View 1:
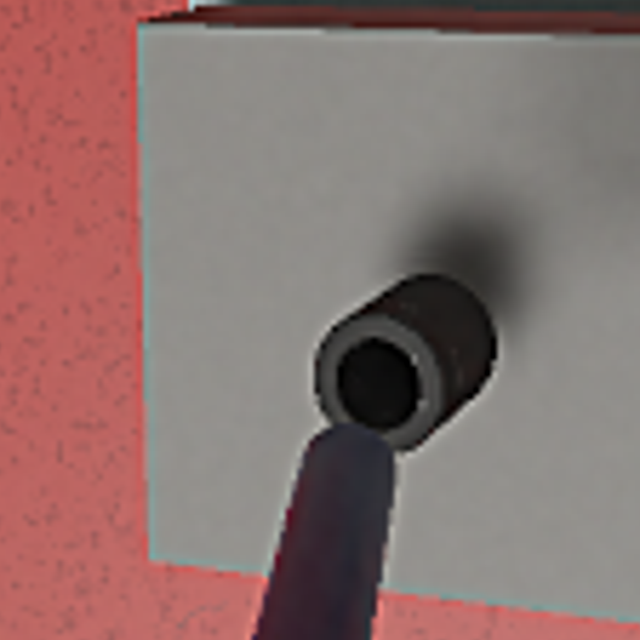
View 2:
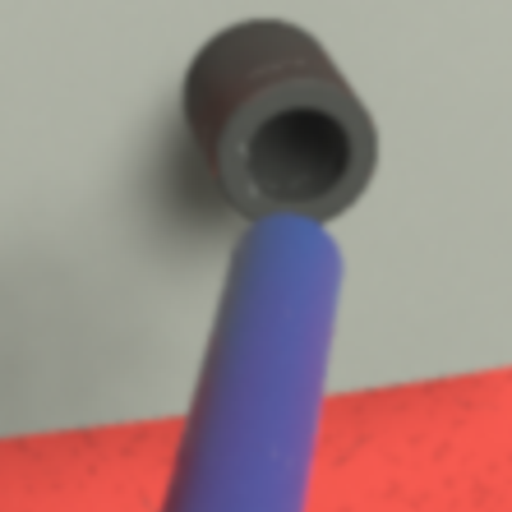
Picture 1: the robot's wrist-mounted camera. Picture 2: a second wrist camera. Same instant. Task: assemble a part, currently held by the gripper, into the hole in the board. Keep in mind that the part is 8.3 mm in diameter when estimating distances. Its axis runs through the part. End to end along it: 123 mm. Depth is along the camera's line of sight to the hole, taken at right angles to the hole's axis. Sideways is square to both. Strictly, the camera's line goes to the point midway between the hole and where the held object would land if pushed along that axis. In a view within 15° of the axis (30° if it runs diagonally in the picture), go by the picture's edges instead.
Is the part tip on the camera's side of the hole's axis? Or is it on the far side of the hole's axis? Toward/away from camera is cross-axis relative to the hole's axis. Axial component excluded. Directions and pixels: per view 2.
camera's side
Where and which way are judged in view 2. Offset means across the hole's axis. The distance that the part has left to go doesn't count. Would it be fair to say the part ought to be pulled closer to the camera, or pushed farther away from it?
pushed
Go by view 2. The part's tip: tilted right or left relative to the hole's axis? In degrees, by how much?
right, 15°
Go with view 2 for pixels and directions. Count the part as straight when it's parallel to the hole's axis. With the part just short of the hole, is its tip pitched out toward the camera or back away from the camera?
Back away from the camera
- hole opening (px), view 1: [377, 384]
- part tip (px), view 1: [348, 471]
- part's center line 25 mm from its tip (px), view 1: [318, 611]
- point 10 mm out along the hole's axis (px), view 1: [336, 416]
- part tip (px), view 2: [286, 266]
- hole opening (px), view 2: [299, 157]
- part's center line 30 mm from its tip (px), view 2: [246, 449]
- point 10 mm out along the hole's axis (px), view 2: [328, 206]
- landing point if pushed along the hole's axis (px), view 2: [228, 157]
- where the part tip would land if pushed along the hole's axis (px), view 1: [434, 397]
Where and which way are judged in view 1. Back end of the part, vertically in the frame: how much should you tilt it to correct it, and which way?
3°, up
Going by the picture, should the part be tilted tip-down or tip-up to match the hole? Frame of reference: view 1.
tip-down
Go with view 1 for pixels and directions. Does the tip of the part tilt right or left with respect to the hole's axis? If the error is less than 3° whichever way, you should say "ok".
left
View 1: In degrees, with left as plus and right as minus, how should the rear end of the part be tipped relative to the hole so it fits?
+18°
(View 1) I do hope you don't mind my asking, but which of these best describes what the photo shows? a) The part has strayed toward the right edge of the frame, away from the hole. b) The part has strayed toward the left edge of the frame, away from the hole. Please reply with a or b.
a
